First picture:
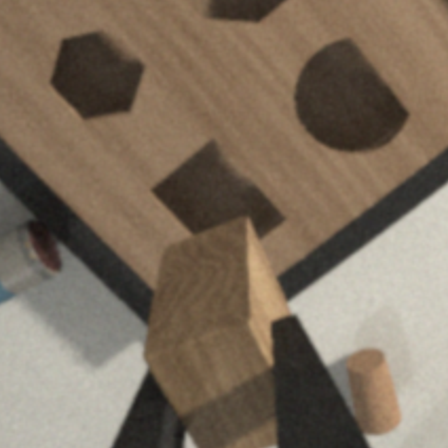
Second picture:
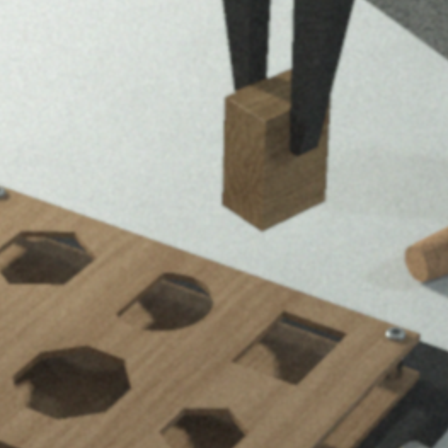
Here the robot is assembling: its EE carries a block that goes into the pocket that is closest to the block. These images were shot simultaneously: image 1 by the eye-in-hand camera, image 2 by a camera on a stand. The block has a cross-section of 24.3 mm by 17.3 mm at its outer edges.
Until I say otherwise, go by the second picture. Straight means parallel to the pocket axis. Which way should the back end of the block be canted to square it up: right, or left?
It should be canted left.

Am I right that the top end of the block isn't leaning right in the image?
No

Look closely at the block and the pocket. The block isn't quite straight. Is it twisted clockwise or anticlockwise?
clockwise

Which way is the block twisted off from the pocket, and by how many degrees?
Clockwise, 16.7°

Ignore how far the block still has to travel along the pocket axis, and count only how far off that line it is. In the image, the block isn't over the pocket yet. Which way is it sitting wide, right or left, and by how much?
Left, 4.8 mm

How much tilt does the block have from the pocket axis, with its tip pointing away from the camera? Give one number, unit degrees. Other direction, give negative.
1.3

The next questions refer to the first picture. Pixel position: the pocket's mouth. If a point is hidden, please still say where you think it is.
x=217, y=205

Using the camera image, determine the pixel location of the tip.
x=229, y=282

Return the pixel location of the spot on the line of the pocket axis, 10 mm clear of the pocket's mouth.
x=218, y=221

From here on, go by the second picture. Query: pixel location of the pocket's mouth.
x=290, y=347

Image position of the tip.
x=273, y=204

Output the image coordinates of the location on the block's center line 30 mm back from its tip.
x=277, y=116

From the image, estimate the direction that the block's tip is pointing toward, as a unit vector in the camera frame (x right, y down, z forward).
[-0.09, 0.84, 0.53]

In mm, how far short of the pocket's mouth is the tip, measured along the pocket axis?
50.9 mm

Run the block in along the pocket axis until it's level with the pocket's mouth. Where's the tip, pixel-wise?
x=273, y=347

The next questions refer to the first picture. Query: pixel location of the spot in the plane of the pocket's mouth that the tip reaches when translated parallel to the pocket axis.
x=224, y=189
